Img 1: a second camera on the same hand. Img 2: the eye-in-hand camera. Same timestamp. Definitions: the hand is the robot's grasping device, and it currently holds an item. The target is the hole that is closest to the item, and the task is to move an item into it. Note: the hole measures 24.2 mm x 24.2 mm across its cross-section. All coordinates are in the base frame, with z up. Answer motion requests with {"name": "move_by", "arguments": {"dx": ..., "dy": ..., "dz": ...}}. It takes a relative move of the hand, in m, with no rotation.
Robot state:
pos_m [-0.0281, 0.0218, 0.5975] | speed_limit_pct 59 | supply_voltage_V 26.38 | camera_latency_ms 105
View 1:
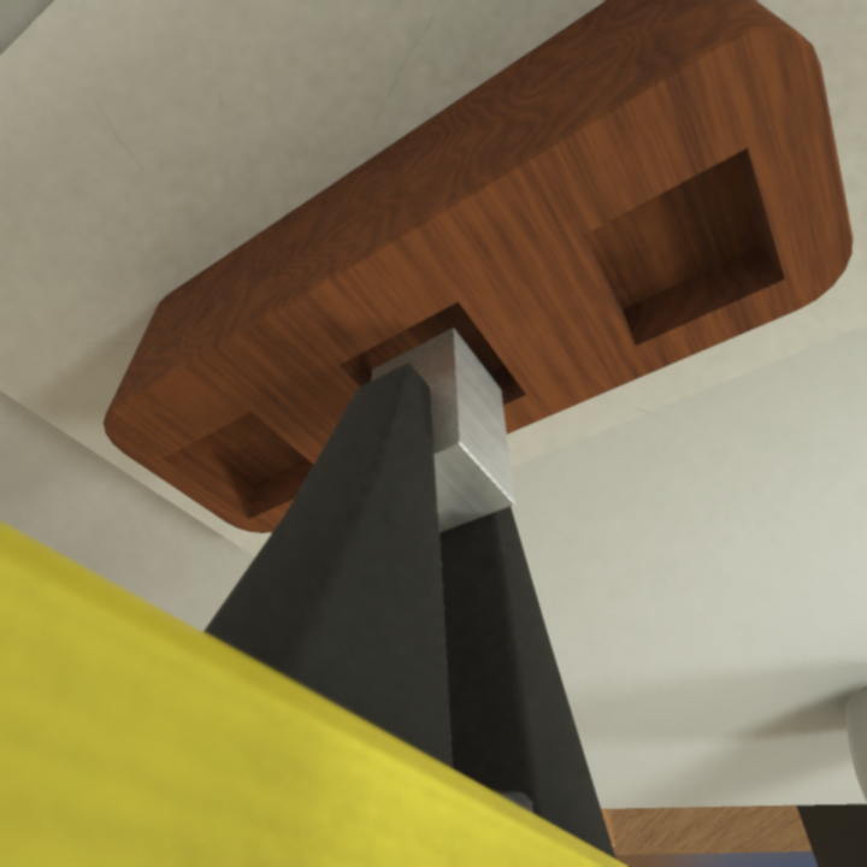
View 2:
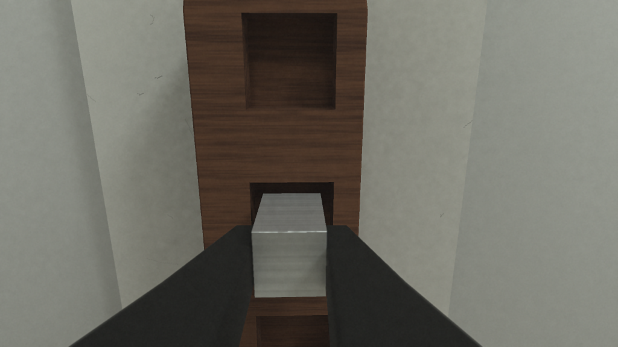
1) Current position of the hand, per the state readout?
[-0.0281, 0.0218, 0.5975]
